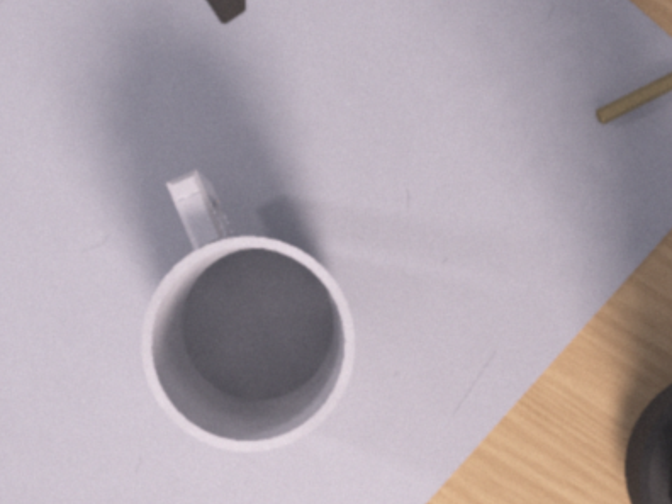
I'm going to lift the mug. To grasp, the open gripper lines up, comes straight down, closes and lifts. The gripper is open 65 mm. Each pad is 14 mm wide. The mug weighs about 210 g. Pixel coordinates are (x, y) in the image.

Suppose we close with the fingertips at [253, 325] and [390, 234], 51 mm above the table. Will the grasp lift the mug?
Yes.
